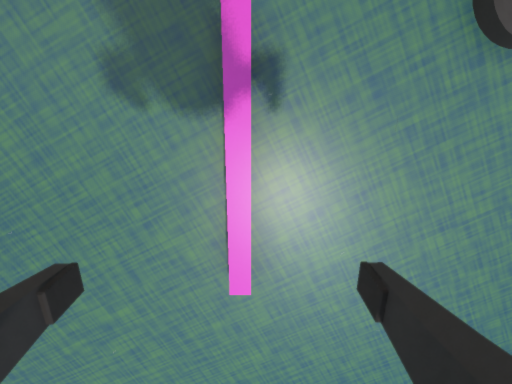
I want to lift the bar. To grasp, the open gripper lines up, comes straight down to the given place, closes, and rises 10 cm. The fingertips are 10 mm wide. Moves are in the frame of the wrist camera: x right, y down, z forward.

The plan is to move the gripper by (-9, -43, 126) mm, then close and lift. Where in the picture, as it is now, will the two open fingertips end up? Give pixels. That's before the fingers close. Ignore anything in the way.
(175, 170) and (284, 170)

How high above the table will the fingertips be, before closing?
18 mm

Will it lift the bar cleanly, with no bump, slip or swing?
Yes

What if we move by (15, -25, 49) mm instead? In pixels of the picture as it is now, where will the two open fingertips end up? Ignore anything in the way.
(176, 194) and (348, 194)
